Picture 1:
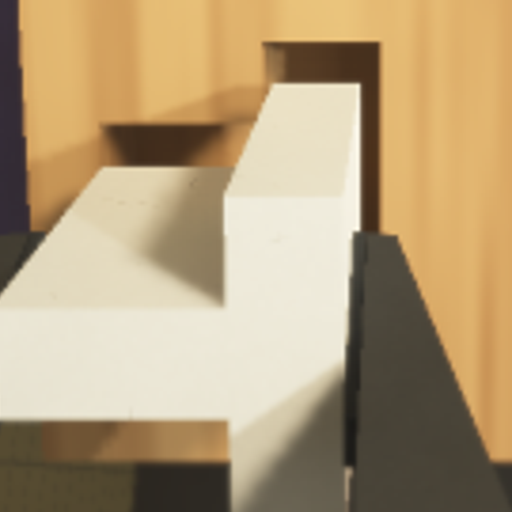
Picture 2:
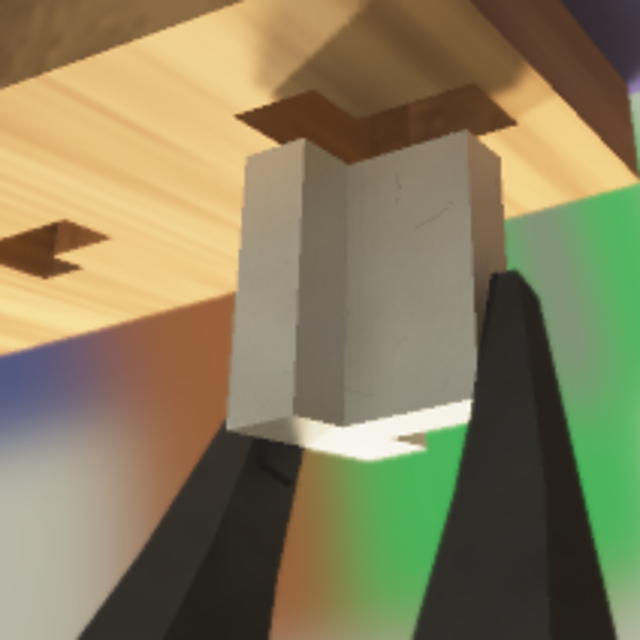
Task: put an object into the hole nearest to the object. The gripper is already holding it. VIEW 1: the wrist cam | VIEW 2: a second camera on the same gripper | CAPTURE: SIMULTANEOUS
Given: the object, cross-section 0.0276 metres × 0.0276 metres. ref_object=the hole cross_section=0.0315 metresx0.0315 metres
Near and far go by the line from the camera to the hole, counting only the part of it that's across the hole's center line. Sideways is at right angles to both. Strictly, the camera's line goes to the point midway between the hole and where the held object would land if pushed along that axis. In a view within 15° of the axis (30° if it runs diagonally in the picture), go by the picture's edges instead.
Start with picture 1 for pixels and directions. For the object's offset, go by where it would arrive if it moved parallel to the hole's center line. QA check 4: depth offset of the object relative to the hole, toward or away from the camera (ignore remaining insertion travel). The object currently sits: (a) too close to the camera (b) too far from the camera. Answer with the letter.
b
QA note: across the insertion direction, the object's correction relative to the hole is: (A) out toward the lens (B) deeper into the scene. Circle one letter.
A
